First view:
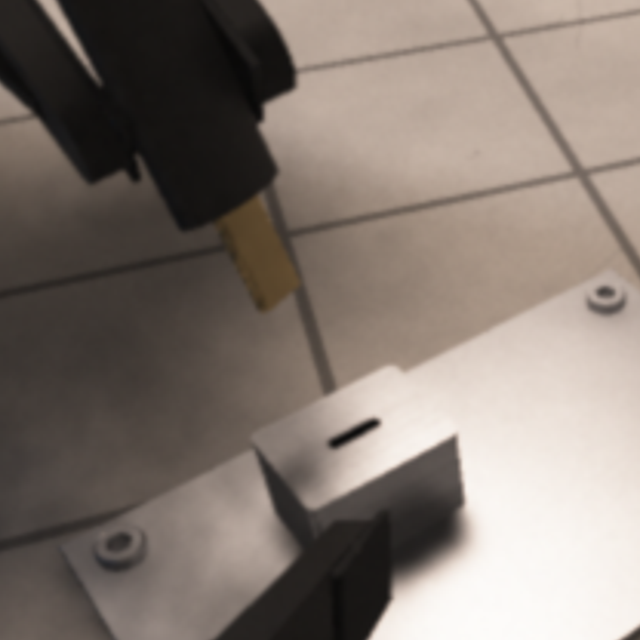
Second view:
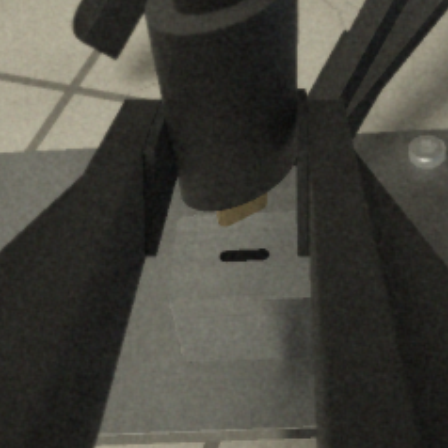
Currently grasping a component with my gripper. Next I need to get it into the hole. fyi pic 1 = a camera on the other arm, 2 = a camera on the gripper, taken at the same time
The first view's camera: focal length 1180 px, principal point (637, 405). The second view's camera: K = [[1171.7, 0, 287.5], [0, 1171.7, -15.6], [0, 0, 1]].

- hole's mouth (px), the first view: (354, 433)
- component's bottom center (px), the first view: (280, 297)
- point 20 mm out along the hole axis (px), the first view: (323, 296)
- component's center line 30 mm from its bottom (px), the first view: (139, 17)
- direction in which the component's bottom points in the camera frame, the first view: [0.27, 0.80, 0.53]
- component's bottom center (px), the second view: (242, 212)
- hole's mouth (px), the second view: (244, 255)
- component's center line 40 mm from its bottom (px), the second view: (227, 44)
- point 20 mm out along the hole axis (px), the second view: (225, 148)
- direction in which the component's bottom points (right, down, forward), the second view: [0.00, 0.53, 0.85]
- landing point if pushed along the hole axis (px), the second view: (257, 298)
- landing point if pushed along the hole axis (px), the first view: (308, 407)

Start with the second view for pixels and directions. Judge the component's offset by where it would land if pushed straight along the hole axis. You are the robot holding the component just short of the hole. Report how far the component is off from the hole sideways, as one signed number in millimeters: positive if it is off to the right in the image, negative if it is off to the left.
+0.7 mm

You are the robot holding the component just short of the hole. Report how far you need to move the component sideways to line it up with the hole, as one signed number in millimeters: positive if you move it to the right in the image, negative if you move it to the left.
-0.7 mm

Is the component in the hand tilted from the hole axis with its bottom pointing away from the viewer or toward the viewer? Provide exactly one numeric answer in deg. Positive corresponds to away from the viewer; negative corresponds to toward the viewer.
20.1

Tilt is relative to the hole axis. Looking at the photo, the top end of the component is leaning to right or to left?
right

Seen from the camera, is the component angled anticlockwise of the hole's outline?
Yes

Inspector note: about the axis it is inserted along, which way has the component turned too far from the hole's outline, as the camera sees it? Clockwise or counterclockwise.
counterclockwise

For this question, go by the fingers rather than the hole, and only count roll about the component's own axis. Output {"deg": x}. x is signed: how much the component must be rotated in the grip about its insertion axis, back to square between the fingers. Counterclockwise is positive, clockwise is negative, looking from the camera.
{"deg": -27.7}

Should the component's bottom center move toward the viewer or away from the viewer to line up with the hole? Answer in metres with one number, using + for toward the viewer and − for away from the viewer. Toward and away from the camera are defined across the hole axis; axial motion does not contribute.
-0.0071

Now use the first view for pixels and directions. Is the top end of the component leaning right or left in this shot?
Left.

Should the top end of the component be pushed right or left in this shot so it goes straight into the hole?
Right.
